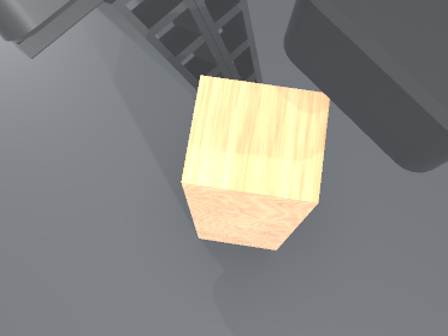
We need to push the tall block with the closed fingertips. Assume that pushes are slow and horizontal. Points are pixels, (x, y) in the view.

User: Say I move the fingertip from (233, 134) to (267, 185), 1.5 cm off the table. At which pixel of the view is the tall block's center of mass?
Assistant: (247, 184)

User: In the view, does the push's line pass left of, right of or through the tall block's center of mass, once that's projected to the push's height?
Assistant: Right of it

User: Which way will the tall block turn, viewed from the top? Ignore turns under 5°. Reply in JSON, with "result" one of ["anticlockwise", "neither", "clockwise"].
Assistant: {"result": "clockwise"}
